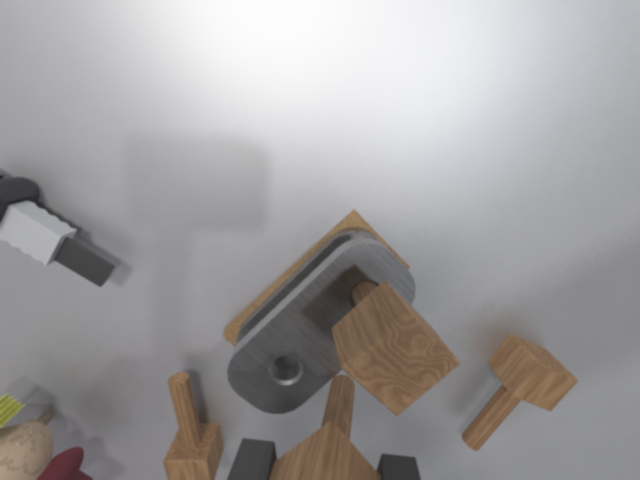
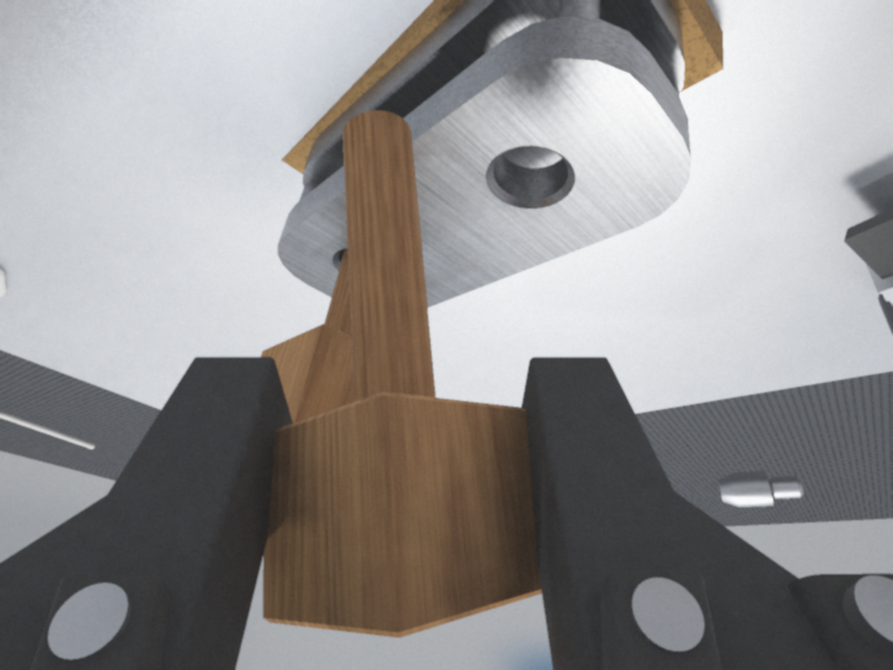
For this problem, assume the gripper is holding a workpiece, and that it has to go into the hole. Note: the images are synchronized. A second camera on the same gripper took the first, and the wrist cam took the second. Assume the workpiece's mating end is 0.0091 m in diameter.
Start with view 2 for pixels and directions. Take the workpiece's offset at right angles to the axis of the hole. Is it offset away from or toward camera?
Toward
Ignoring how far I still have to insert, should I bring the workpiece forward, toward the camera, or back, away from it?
I should bring it back.
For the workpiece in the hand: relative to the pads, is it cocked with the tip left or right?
Left
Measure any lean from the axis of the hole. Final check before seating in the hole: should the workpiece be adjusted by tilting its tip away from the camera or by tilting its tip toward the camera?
It should be adjusted by tilting its tip 6° away from the camera.
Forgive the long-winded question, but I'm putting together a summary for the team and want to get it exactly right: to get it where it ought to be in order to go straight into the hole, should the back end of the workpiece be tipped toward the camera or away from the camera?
Toward
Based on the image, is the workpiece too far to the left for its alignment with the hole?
Yes
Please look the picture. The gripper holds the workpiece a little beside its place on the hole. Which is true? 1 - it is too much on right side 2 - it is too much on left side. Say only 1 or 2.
2
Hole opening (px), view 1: (285, 370)
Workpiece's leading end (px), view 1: (342, 386)
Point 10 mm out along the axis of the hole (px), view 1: (285, 389)
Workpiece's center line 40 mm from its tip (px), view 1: (327, 476)
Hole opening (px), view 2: (529, 179)
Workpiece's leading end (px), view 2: (377, 135)
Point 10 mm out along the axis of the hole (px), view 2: (523, 236)
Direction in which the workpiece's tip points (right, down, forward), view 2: [-0.10, -0.94, 0.32]
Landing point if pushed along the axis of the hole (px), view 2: (379, 127)
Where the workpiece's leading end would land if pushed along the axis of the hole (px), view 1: (342, 383)
